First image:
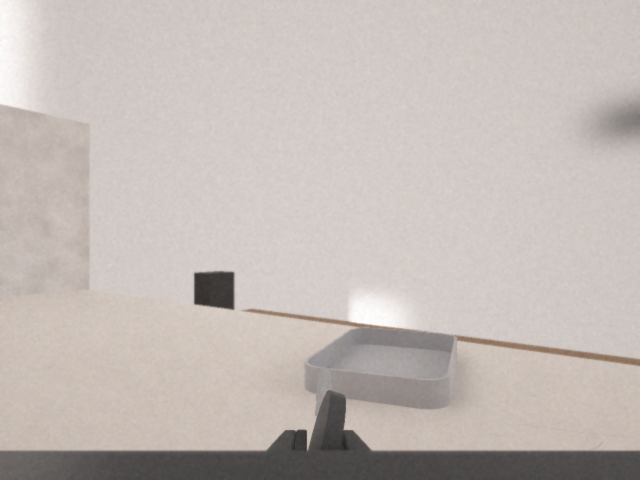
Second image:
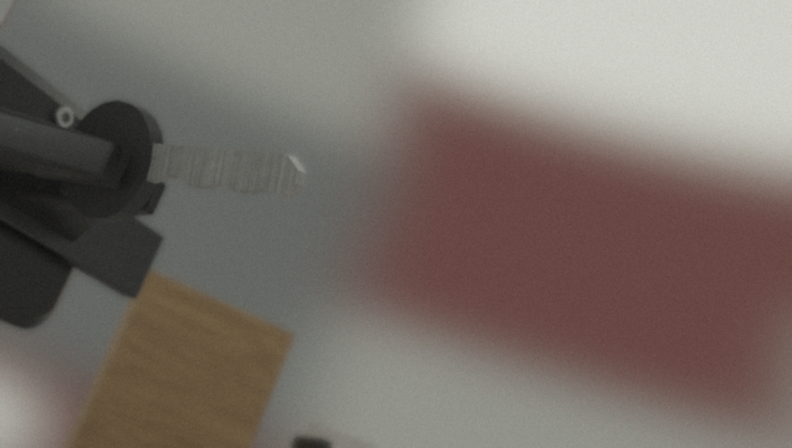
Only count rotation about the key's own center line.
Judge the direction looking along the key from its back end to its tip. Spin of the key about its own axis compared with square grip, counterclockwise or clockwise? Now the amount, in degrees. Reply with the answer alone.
16° clockwise
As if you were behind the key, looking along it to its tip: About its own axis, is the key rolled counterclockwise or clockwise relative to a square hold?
clockwise
